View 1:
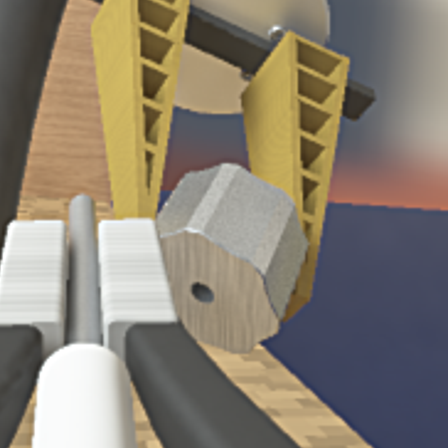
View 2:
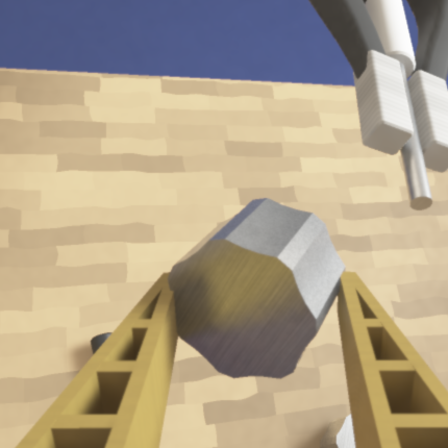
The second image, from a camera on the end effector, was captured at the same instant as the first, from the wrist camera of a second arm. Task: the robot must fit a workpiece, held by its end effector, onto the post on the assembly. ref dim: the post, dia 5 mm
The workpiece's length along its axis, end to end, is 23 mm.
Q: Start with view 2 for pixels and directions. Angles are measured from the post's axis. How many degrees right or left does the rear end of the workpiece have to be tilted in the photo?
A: 16° right.

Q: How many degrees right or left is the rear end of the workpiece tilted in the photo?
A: 16° left.

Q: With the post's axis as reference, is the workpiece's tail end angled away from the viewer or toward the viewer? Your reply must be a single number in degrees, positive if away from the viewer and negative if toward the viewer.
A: -31

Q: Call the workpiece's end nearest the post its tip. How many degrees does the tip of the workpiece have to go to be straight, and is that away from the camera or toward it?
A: 31°, toward the camera

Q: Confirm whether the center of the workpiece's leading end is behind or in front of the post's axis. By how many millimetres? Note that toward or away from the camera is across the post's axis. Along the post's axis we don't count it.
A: behind, 5 mm

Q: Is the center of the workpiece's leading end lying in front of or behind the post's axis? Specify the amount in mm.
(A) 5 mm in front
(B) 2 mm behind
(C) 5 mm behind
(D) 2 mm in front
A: C
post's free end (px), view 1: (82,207)
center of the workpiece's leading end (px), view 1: (202,293)
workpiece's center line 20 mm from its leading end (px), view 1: (234,230)
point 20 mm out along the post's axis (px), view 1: (82,165)
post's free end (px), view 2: (421,203)
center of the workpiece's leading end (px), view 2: (277,263)
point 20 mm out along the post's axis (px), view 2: (435,279)
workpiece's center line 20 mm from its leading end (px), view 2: (243,306)
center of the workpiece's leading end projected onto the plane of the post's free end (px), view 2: (277,232)
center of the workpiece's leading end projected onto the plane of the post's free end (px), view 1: (210,319)

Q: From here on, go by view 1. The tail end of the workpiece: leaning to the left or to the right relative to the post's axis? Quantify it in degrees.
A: right, 33°

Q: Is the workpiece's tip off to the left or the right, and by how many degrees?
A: The left, 33°
